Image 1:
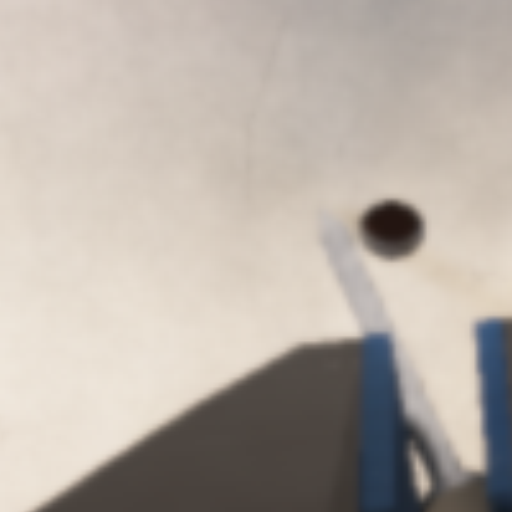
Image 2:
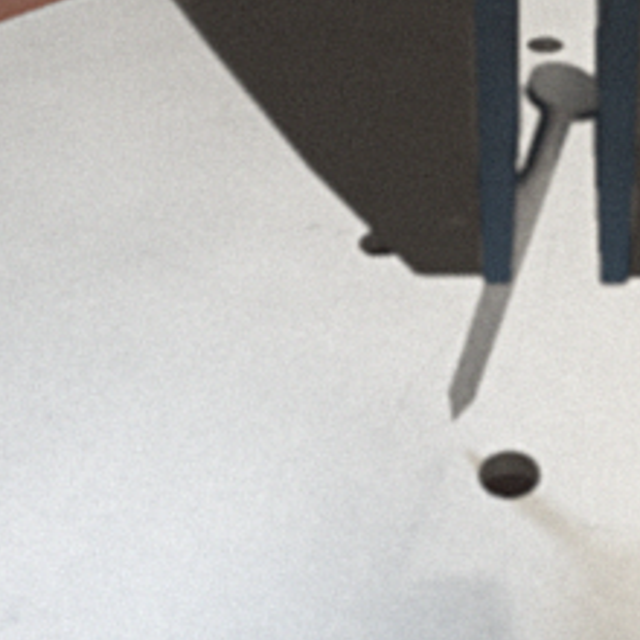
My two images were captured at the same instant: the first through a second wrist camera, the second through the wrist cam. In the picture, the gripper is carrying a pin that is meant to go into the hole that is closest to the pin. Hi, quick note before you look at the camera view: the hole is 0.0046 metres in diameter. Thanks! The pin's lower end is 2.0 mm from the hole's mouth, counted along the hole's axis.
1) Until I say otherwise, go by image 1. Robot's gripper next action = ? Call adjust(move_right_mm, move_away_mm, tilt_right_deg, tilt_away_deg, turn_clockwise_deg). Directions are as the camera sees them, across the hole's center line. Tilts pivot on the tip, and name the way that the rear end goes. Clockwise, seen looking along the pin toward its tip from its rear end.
adjust(4.7, 2.4, -16, -4, 0)
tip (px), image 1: (322, 211)
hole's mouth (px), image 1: (391, 230)
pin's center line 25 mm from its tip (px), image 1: (430, 441)
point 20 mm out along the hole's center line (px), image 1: (394, 392)
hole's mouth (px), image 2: (509, 474)
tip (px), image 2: (453, 420)
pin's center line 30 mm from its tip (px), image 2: (560, 102)
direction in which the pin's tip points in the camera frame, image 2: [-0.24, 0.77, 0.59]
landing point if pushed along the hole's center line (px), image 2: (454, 439)
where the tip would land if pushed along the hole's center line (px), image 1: (323, 197)
